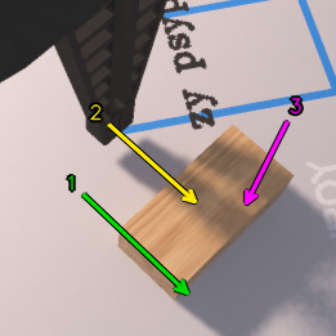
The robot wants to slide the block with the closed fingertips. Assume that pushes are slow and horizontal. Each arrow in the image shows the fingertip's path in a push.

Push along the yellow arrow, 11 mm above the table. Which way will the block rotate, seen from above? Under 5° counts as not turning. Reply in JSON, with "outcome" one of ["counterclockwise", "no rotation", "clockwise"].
{"outcome": "no rotation"}
